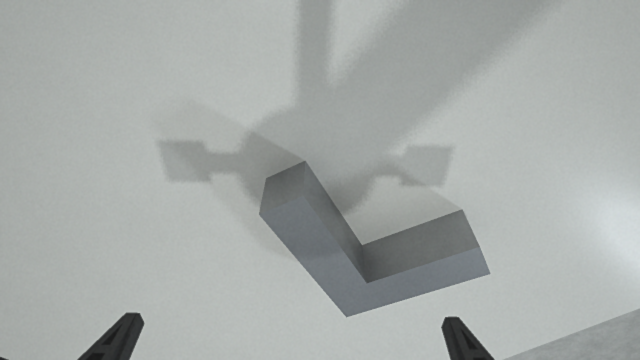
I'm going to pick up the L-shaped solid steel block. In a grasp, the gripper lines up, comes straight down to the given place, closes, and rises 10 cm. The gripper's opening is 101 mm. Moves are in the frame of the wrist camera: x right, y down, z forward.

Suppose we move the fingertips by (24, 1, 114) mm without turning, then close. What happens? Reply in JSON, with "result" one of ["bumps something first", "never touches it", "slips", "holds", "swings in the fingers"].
{"result": "bumps something first"}
